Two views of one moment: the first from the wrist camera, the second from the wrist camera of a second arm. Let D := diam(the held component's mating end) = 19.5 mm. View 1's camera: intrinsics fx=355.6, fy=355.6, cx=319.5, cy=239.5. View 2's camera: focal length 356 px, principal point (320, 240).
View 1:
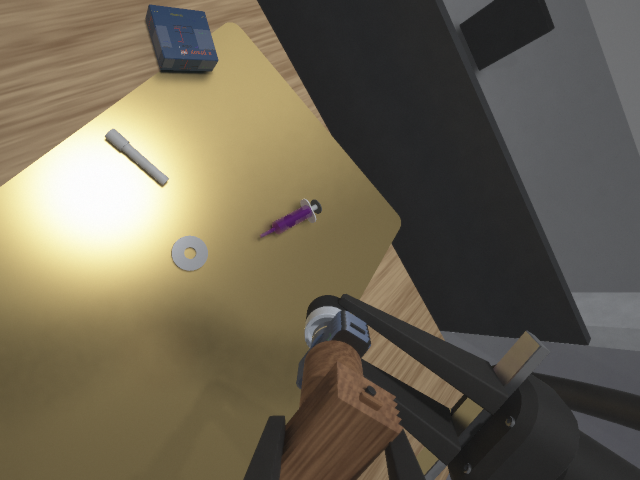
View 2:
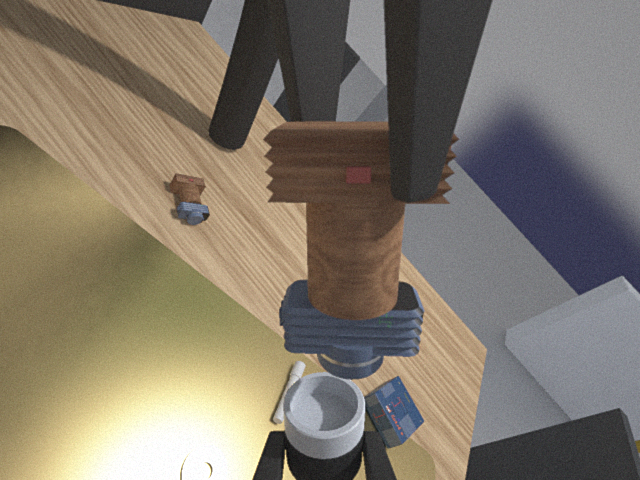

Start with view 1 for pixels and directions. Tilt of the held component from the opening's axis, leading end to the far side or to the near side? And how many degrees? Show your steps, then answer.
If it were straight, the held component would be seen about 31° from end-on
It's seen about 31° from end-on
Its back end leans 31 - 31 = 0°
So: 0°
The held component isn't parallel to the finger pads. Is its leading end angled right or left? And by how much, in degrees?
0°
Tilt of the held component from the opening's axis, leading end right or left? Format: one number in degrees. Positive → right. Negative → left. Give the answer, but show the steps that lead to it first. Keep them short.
Leading end at (332, 338)
50 mm back along its center line: (333, 417)
If it were straight, that would be at (333, 417)
The difference has a component of 0.0 px left
At about 2.95 px/mm, that's 0.0 / 2.95 = 0.0 mm
Its back end leans asin(0.0 / 50) = 0° that way
So: 0
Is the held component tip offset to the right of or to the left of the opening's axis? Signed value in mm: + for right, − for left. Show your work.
Leading end at (332, 338), opening at (327, 335)
Gap along the axis ≈ 15.4 mm
Pushed straight in, it lands at (332, 322)
Its miss has a component of 4.4 px right
Scale that way ≈ 1.93 px/mm
Offset = 4.4 / 1.93 = 2.3 mm
So: 2.3
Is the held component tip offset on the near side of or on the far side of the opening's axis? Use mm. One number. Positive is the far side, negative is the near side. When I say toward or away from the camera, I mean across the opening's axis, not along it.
-7.7
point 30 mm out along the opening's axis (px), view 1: (327, 371)
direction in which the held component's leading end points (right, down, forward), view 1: [0.03, -0.27, 0.96]
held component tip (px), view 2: (350, 356)
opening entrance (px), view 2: (324, 401)
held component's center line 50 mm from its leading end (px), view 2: (355, 190)
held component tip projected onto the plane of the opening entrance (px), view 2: (348, 395)
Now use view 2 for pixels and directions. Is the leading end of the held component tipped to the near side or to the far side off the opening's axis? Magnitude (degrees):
0°
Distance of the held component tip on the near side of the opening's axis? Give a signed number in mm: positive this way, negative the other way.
-2.4
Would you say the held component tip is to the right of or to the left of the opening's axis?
right
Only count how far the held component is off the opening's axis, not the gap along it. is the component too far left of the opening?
no
